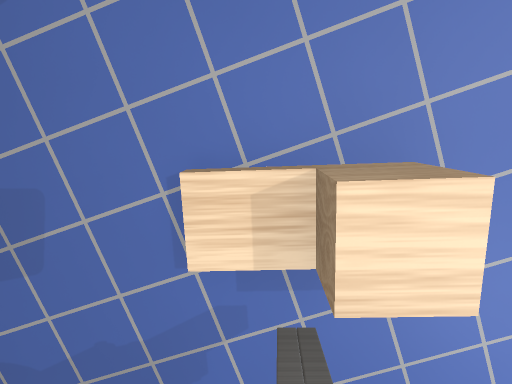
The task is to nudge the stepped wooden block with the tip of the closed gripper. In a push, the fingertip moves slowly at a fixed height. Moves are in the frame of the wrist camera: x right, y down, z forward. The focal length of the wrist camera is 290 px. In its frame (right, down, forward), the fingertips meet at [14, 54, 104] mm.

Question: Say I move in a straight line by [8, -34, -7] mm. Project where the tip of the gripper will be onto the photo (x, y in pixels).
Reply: [324, 250]

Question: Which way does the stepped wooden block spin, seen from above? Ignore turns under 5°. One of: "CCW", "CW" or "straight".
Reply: straight
